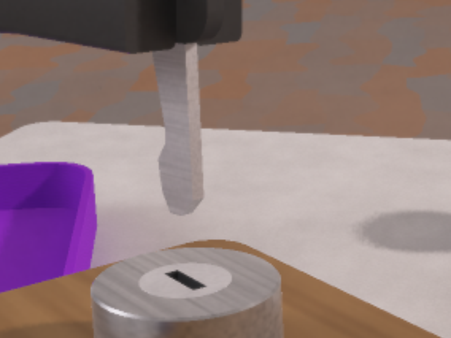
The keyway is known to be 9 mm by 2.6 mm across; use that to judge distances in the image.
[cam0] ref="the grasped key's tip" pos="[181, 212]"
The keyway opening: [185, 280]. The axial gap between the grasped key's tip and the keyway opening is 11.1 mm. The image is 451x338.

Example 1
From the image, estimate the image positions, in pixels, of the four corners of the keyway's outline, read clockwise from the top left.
[163, 274], [177, 270], [207, 286], [193, 290]
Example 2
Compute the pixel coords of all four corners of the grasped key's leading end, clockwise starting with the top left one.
[170, 212], [181, 209], [192, 212], [180, 216]
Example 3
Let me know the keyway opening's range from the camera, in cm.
20.6 cm
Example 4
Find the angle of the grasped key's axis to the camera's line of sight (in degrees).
74 degrees
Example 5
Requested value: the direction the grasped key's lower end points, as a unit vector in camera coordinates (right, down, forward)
[0.05, 0.99, 0.13]
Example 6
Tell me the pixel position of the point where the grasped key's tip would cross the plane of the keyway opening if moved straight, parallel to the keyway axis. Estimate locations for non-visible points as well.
[185, 280]
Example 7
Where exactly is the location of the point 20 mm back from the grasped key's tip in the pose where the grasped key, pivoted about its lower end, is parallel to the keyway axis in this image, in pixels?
[173, 88]
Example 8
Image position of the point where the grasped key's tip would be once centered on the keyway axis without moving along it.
[180, 213]
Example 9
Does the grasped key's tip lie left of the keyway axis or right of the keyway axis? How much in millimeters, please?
right, 0.1 mm
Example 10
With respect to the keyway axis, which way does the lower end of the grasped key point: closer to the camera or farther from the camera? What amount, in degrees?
closer, 3 degrees
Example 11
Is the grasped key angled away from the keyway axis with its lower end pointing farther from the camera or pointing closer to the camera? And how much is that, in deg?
closer, 3 degrees
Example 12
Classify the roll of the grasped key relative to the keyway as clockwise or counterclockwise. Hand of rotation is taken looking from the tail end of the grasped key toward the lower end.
counterclockwise
